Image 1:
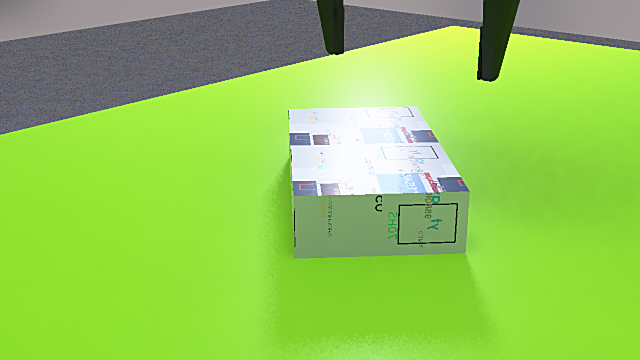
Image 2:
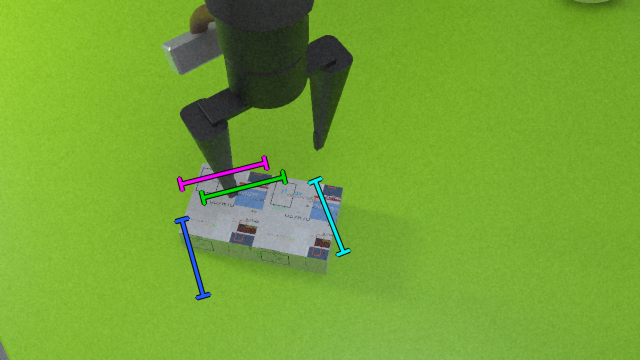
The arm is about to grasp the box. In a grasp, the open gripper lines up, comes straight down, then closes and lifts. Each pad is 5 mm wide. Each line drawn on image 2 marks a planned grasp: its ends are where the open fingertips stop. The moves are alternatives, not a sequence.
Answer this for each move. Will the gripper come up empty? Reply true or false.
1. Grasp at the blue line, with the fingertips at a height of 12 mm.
true
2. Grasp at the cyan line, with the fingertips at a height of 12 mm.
true
